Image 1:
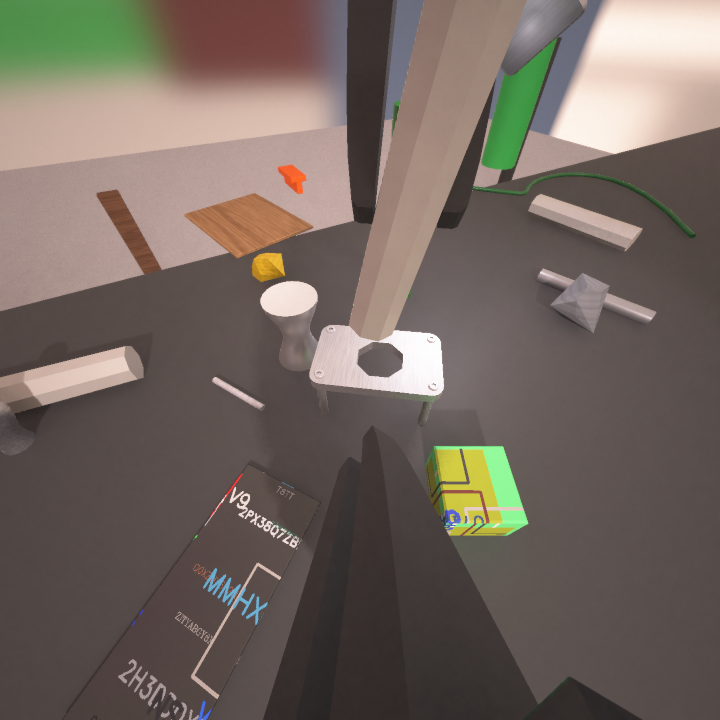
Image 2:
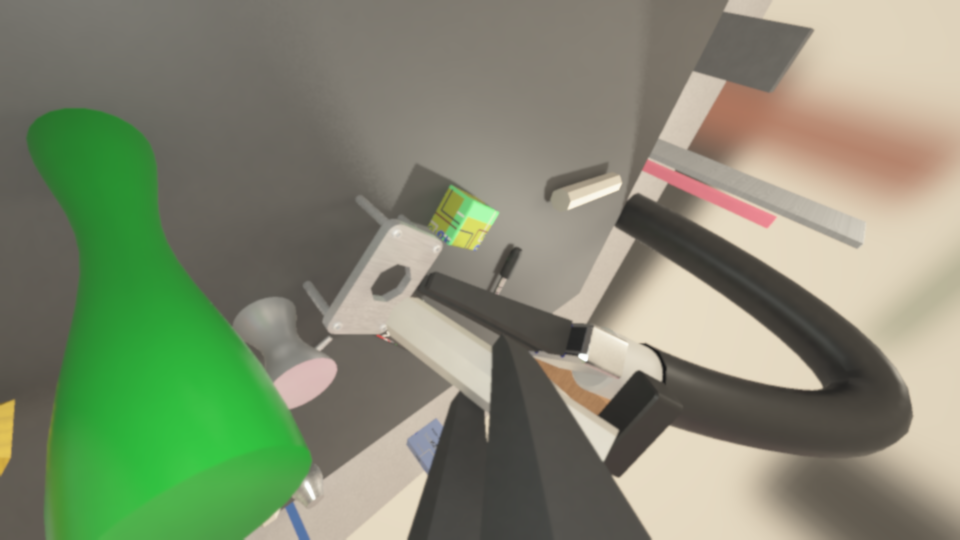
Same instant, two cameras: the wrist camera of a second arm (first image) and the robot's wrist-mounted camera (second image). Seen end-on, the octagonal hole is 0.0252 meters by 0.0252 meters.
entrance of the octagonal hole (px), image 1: (380, 358)
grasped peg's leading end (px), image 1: (371, 323)
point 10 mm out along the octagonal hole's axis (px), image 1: (381, 346)
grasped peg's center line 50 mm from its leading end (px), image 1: (400, 231)
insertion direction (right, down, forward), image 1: [-0.01, 0.66, 0.76]
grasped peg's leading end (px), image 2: (404, 316)
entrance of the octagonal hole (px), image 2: (392, 283)
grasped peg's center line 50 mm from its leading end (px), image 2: (476, 368)
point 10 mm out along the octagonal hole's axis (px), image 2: (402, 294)
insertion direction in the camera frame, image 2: [-0.67, -0.56, 0.48]
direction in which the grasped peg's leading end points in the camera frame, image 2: [-0.77, -0.41, 0.49]
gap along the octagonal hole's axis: 22 mm
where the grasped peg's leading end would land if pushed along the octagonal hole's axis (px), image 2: (382, 291)
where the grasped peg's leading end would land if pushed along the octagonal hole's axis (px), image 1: (369, 353)

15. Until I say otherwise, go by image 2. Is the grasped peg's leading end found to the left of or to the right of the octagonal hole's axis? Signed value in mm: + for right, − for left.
-7

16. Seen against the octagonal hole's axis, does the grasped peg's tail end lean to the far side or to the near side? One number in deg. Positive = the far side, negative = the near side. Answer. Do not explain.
-4

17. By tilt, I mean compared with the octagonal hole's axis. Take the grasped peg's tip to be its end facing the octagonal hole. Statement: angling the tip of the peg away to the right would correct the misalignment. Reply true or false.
true

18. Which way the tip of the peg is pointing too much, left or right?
It points too much to the left.

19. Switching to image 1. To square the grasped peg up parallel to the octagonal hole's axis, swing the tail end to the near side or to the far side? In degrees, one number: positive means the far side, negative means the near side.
1
